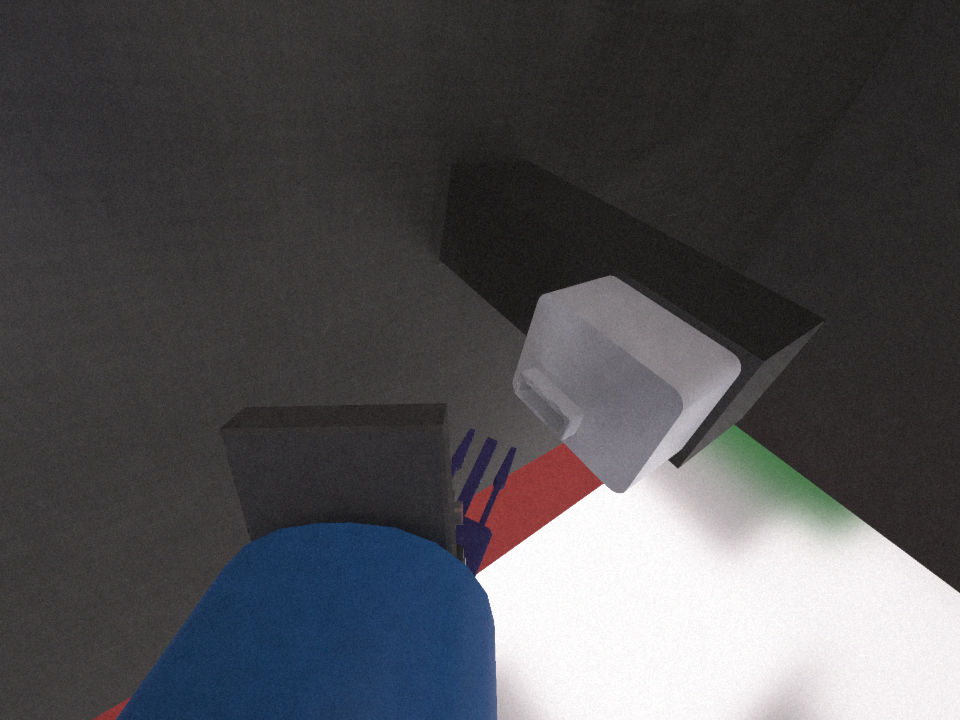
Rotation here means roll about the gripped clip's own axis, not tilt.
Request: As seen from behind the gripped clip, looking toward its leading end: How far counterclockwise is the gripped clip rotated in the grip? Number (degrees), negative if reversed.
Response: -21
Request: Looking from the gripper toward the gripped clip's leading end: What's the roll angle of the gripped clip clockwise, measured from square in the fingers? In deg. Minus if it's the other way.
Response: +21
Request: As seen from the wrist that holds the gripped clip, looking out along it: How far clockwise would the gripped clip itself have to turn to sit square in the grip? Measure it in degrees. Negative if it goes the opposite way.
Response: -21
